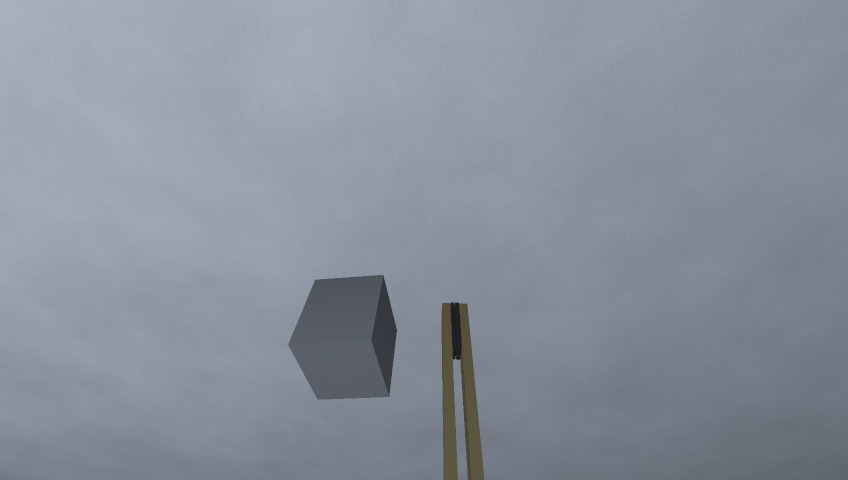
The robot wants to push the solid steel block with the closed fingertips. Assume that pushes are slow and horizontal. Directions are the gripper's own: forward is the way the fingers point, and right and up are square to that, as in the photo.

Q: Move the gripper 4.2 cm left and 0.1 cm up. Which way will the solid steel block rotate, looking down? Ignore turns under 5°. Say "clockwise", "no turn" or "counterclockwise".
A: counterclockwise

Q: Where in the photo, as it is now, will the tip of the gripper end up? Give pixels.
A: [356, 305]

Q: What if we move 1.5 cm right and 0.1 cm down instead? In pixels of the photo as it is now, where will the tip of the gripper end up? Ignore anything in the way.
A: [488, 313]

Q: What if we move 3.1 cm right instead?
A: [526, 311]
